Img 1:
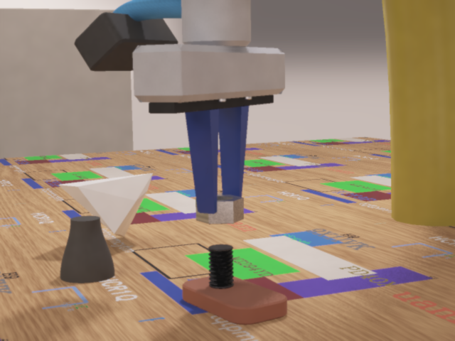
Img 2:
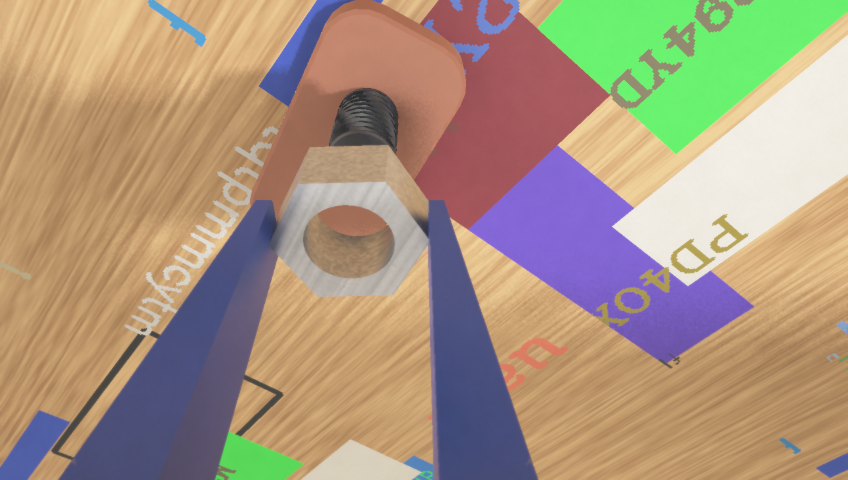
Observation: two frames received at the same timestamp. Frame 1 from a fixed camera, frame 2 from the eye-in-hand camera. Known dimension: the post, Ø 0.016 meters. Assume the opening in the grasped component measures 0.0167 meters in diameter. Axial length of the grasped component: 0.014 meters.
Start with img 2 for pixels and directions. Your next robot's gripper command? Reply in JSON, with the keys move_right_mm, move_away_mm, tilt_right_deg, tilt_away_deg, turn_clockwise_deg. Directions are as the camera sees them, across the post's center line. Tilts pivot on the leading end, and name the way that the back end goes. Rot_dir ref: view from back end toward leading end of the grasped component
{"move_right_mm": -0.1, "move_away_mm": 0.2, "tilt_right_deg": 0, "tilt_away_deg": 0, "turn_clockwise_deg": 0}
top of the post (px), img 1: (220, 246)
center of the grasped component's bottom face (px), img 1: (220, 220)
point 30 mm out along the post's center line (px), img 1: (219, 198)
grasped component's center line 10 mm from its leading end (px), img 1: (219, 204)
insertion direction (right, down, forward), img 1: [0.02, 0.99, 0.13]
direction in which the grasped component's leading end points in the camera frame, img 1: [0.02, 0.99, 0.13]
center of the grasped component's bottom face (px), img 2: (355, 202)
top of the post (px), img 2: (360, 162)
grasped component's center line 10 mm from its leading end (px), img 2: (350, 231)
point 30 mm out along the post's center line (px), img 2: (348, 242)
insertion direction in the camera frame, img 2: [0.00, -0.59, 0.81]
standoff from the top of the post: 17 mm
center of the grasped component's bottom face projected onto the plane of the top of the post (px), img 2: (361, 161)
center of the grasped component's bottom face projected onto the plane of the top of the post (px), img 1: (220, 246)
